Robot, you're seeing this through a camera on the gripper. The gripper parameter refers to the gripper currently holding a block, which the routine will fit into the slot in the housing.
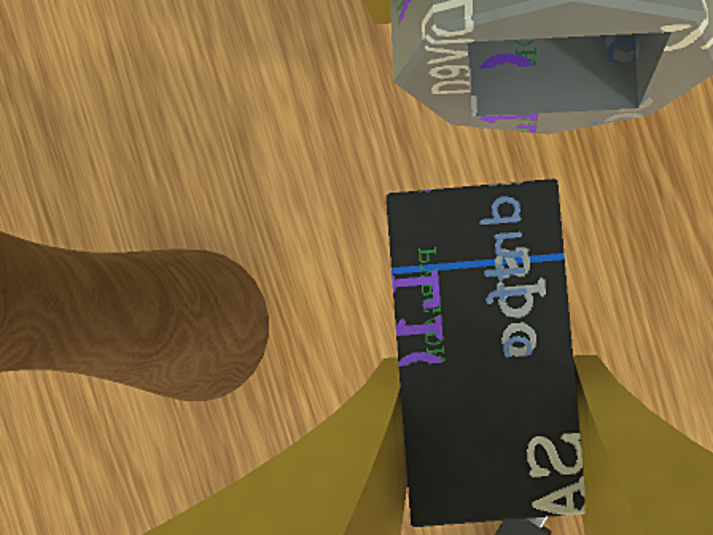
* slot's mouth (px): (561,78)
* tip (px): (473,207)
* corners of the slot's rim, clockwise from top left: (467,42), (671,31), (638,108), (471,116)
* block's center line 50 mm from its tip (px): (496,490)
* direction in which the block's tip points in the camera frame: [-0.08, -1.00, 0.06]
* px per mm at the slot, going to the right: 5.6
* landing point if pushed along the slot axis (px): (468,78)
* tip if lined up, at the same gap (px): (567,206)

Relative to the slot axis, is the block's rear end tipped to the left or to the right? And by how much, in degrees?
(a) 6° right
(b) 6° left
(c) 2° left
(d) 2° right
d

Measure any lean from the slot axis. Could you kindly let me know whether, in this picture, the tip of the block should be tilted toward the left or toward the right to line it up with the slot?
The tip should be tilted toward the right.

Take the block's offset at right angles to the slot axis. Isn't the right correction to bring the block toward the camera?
No

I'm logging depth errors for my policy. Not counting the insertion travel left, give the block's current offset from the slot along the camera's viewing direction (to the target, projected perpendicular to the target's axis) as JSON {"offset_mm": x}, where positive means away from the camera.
{"offset_mm": -3}
